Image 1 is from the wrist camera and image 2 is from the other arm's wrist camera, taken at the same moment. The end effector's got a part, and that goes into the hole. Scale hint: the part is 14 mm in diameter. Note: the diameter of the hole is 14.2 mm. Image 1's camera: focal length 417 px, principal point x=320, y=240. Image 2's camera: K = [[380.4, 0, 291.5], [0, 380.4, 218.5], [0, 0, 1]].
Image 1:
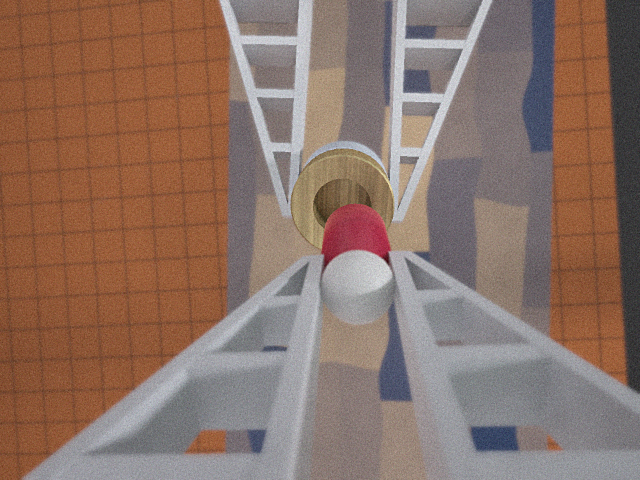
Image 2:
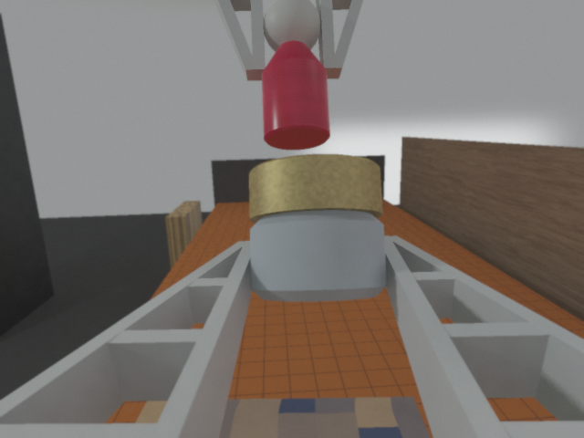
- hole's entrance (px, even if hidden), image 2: x=313, y=172
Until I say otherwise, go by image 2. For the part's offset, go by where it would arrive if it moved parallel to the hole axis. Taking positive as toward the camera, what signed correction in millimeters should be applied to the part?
+3.4 mm
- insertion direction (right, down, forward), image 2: [0.03, 0.99, -0.13]
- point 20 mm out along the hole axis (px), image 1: x=339, y=237
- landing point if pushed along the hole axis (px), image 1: x=354, y=221
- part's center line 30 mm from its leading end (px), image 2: x=291, y=9
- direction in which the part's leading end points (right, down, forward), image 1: [0.06, -0.37, 0.93]
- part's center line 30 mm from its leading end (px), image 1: x=358, y=299
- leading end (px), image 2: x=297, y=140
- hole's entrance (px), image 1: x=342, y=207
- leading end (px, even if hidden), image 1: x=354, y=232
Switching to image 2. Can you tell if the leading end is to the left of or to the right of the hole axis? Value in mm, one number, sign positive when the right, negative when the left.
-3.2
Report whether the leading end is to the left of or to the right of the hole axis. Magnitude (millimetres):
left, 3.2 mm
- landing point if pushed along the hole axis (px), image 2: x=298, y=177
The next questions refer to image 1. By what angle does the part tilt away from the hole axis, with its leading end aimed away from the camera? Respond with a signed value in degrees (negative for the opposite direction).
-0.4
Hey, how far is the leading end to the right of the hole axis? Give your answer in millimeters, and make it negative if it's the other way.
+3.2
